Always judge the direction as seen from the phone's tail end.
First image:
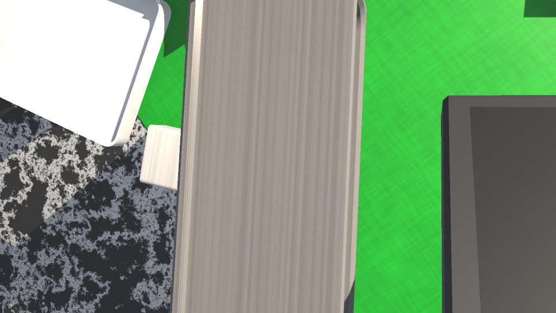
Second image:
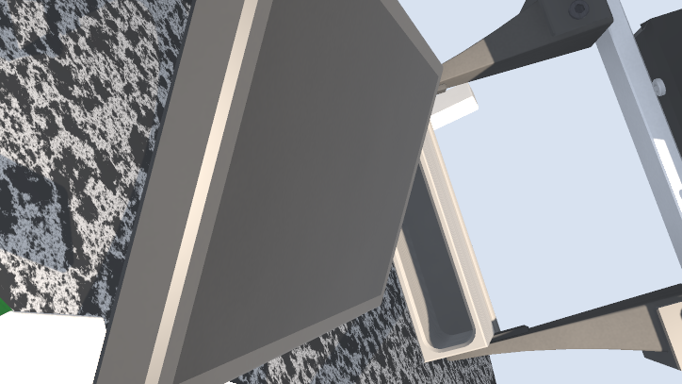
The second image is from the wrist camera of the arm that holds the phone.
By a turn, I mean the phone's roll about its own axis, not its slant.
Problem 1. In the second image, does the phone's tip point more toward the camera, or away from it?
Away
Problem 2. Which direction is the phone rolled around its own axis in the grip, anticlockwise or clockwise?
Clockwise
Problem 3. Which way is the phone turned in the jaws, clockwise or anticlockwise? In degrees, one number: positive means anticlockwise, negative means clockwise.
-12
